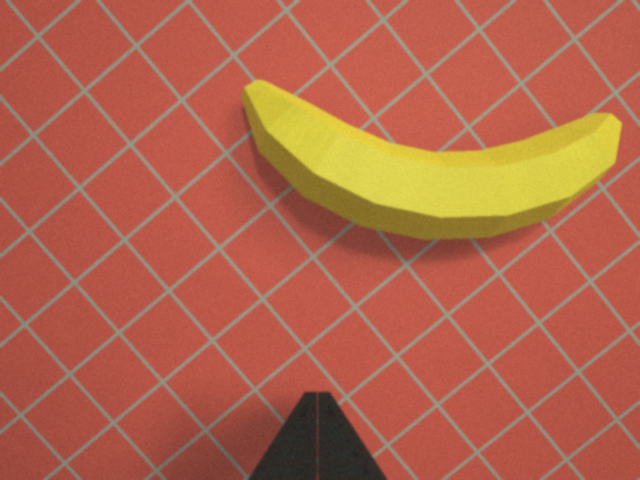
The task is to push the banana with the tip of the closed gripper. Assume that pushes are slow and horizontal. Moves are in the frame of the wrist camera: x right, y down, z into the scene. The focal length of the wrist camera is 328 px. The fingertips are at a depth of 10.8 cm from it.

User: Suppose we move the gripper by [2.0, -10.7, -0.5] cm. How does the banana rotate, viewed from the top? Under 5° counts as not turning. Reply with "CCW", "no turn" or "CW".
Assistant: CW
